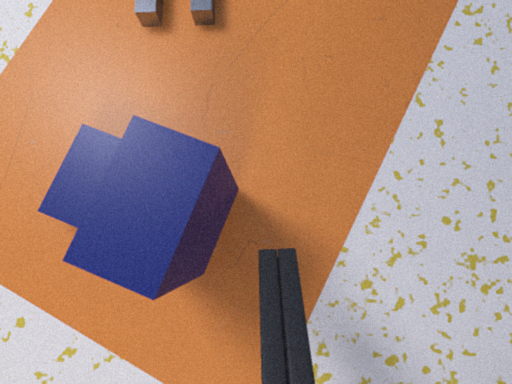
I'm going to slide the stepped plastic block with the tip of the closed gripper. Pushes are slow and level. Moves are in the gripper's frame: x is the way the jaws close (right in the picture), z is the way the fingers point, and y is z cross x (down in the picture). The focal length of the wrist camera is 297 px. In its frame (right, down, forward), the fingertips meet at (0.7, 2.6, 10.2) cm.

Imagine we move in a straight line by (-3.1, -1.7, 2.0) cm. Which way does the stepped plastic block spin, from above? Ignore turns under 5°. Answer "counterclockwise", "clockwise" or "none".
counterclockwise

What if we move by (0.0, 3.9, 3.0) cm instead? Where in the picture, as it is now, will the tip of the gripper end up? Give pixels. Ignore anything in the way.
(273, 263)

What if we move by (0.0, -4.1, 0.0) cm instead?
(277, 171)

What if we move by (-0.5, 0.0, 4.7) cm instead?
(260, 183)

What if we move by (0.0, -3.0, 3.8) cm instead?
(270, 134)

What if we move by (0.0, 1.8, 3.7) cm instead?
(271, 223)

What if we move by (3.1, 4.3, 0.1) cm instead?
(347, 320)

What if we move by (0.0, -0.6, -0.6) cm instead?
(278, 271)
